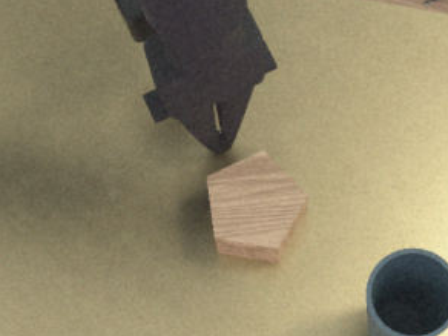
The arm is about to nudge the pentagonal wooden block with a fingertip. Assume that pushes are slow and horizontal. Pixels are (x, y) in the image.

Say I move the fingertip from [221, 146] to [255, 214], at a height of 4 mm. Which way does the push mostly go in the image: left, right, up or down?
down

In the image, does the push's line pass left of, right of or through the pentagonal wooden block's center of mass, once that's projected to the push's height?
Through it

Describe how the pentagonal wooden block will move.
It slides along with almost no turn.
